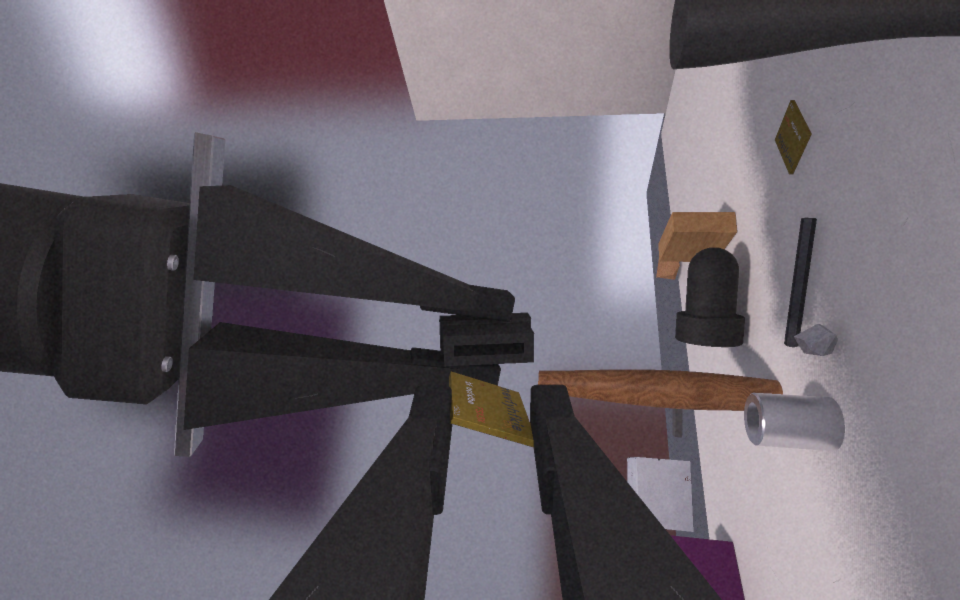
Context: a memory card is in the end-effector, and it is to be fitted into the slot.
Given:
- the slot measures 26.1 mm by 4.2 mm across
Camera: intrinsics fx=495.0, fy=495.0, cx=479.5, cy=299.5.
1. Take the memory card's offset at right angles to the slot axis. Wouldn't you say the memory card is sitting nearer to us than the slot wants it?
No

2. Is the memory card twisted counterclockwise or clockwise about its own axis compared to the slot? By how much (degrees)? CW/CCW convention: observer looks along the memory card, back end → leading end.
clockwise, 21 degrees

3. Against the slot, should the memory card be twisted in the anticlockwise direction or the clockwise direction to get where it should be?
anticlockwise

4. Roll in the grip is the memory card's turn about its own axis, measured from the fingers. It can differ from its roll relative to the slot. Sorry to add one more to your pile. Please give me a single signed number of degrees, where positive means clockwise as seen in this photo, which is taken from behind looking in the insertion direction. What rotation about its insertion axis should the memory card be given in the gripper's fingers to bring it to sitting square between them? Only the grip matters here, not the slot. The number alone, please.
-21

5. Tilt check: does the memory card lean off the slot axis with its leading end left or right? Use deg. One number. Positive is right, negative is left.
0

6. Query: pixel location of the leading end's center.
(484, 384)

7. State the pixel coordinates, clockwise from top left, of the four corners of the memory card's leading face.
(450, 371), (518, 392), (516, 397), (448, 376)

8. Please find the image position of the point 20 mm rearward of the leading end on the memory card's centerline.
(489, 412)

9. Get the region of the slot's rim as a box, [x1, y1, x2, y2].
[453, 342, 524, 356]

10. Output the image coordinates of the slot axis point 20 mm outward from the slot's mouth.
(494, 369)

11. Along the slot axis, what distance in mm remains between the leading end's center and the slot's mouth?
21.2 mm

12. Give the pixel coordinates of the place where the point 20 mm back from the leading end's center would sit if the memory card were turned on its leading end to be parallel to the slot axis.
(489, 412)

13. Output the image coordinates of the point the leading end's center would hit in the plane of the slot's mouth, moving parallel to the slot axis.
(479, 361)

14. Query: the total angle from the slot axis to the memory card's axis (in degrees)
0 degrees
